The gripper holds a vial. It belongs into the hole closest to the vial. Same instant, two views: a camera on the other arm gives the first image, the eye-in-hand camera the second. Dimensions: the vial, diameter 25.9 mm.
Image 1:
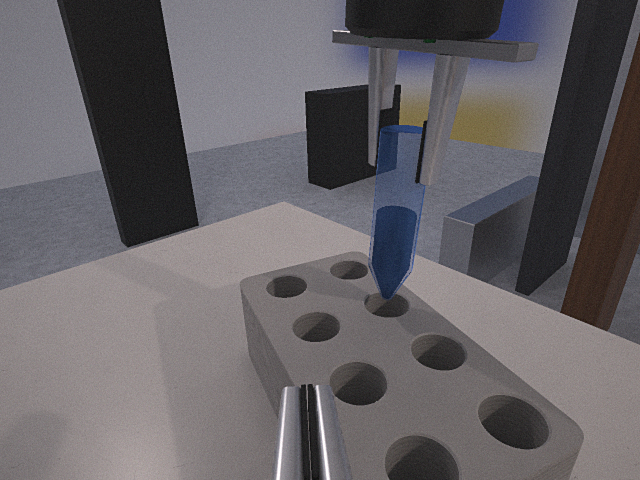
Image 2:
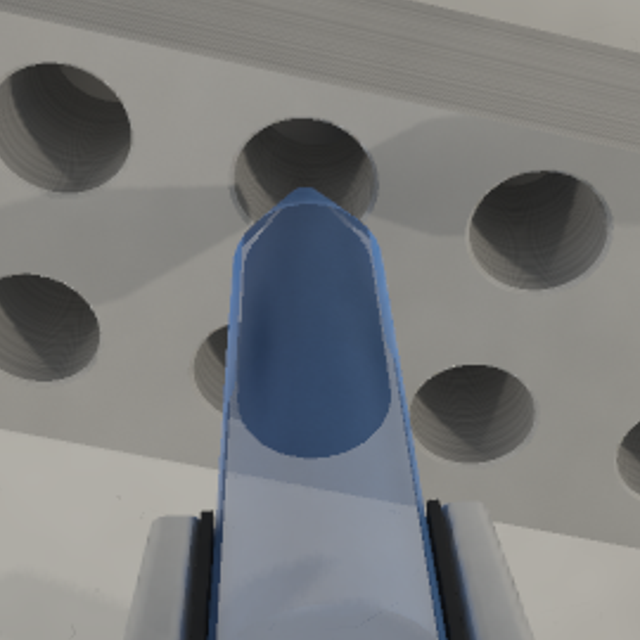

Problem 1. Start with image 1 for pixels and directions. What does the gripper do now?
Swing the vial's tail end 3° left and 4° farther from the camera, pivoting on its tip. Move the vial 1 mm farther from the camera. Then slide it straight in.
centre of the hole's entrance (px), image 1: (386, 303)
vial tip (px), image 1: (386, 297)
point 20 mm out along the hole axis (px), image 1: (388, 275)
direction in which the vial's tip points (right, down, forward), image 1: [-0.02, 0.87, 0.50]
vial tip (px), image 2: (304, 201)
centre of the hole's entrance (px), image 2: (303, 184)
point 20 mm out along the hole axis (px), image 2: (297, 237)
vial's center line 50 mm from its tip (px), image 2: (313, 368)
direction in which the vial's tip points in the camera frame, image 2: [-0.07, -0.44, 0.90]
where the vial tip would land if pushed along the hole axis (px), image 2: (306, 188)
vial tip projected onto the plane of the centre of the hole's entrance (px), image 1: (386, 304)
